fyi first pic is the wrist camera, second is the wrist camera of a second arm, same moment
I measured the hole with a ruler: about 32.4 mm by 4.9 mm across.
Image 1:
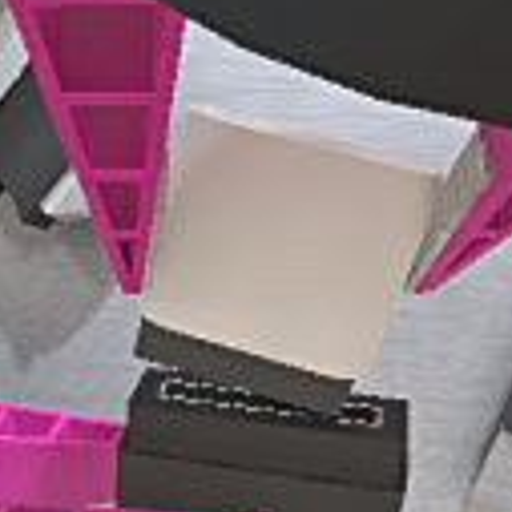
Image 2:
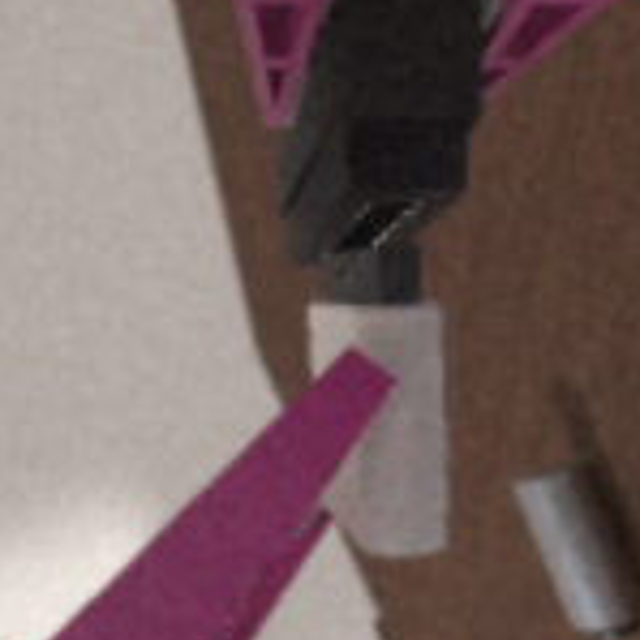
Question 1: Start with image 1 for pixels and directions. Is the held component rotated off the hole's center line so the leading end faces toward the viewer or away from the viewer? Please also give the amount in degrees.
3.7° toward

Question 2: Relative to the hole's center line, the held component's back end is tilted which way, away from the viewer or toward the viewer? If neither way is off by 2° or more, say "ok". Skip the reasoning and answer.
Away

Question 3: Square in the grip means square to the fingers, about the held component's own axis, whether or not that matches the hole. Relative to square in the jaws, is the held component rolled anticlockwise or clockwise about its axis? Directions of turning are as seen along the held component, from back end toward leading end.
Clockwise

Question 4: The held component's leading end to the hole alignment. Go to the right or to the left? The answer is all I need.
Right

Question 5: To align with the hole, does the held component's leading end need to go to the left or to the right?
Right

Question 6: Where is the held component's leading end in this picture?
(236, 382)

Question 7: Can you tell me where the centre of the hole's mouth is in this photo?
(268, 402)

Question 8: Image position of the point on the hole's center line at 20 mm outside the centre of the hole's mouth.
(286, 272)

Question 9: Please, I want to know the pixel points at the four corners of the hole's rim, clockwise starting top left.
(167, 381), (378, 409), (377, 424), (161, 395)

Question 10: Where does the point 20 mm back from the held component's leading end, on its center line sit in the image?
(278, 250)

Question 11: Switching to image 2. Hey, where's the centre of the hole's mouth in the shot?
(364, 233)

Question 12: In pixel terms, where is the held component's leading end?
(364, 249)

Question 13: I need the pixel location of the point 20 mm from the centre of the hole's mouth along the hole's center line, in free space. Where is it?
(365, 388)

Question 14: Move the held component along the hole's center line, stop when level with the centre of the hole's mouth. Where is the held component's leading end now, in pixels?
(364, 224)

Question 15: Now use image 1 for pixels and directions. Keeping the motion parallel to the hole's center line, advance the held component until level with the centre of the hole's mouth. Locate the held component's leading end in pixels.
(233, 401)

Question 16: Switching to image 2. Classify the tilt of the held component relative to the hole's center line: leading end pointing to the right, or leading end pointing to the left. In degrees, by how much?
2.1° left

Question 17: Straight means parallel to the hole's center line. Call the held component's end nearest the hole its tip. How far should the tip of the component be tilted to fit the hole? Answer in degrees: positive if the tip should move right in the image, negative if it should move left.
+2.1°
